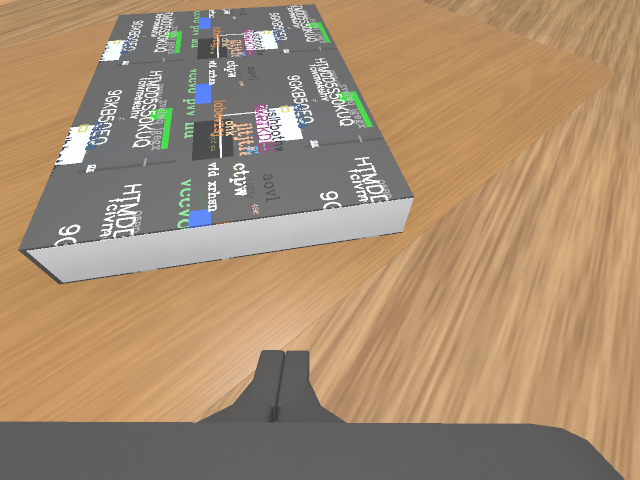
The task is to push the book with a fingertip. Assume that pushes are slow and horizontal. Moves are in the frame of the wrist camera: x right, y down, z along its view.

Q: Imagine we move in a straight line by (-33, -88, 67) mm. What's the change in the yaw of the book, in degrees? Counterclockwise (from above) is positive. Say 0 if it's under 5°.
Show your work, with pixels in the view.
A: The push goes from (285, 359) to (237, 150).
In the view, it goes mostly up.
The center of mass is at (228, 99). Projected to the push's height, it's at (229, 105).
The push's line passes through the center of mass.
Pushing up, through the center of mass, slides it with almost no turn.
Answer: 0
